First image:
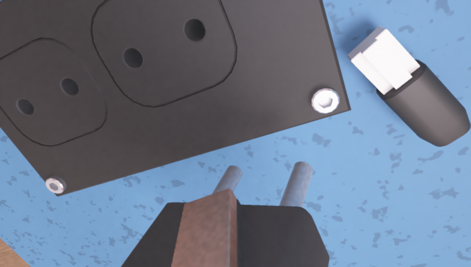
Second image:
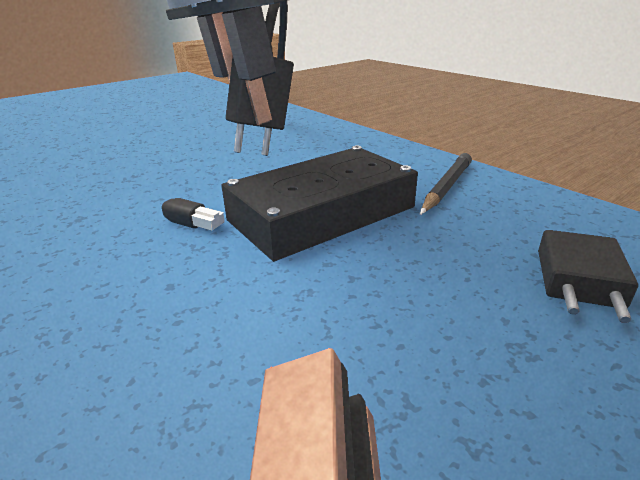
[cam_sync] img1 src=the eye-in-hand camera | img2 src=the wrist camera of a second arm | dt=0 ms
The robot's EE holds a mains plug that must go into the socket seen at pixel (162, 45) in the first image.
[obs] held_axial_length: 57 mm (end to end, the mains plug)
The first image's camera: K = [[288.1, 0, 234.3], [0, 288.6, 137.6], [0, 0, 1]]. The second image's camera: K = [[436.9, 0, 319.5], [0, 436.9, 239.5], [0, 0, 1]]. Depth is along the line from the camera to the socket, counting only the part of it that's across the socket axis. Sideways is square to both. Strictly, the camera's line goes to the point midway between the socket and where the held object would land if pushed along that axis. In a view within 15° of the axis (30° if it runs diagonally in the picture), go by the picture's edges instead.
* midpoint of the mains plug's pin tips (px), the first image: x=267, y=168
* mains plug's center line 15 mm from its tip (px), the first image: x=244, y=217
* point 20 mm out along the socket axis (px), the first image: x=123, y=64
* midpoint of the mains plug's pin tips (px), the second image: x=251, y=153
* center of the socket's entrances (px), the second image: x=305, y=184
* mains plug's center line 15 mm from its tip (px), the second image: x=254, y=129
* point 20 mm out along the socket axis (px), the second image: x=304, y=151
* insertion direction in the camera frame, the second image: [0.02, 0.85, 0.52]
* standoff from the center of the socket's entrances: 12.4 mm
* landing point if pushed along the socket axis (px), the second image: x=253, y=172
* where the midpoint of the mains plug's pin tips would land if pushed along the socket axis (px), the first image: x=269, y=144
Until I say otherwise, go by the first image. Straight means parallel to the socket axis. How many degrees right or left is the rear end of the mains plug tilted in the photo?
6° left.
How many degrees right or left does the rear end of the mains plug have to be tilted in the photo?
6° right.
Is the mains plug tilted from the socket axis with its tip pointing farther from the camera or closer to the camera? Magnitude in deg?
closer, 18°
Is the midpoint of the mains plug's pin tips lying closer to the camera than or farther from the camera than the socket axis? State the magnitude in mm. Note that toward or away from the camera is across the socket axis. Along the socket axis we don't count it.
farther, 8.6 mm
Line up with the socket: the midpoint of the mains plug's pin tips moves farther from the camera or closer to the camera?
closer
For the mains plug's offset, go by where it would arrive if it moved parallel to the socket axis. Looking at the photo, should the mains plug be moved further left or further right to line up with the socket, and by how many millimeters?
Further left, 38.3 mm
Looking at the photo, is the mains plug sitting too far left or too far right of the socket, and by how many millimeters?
Too far right, 38.3 mm
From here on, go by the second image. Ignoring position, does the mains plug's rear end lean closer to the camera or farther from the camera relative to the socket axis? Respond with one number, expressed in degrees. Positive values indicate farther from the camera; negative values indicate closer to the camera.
14
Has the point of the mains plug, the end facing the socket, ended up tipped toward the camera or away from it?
Toward the camera
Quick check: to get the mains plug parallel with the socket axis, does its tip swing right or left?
right
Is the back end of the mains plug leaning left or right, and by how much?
Right, 13°
